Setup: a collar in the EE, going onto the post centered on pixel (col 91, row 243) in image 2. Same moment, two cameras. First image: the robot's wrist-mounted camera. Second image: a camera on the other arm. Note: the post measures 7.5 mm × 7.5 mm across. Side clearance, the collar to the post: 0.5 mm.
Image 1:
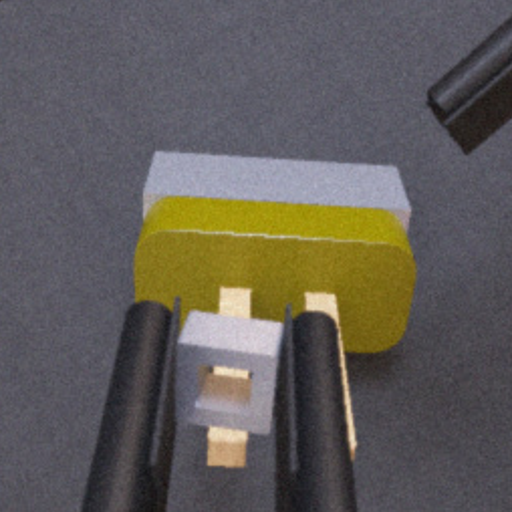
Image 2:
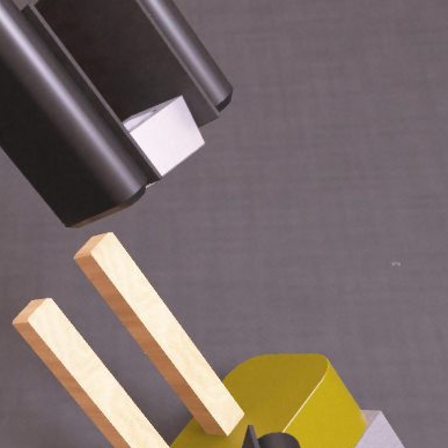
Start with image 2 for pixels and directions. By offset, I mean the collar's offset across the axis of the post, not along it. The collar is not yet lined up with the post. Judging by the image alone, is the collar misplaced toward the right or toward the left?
Toward the right
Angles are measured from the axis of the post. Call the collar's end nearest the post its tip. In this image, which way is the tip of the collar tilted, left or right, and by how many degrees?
Left, 7.0 degrees
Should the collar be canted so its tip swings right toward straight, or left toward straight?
Right
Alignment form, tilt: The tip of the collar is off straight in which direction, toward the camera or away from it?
The tip is off straight by 4.0° toward the camera.
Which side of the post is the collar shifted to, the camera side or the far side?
The camera side, 27.5 mm.
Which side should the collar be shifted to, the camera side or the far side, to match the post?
The far side, 27.5 mm.
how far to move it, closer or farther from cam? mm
farther, 27.5 mm
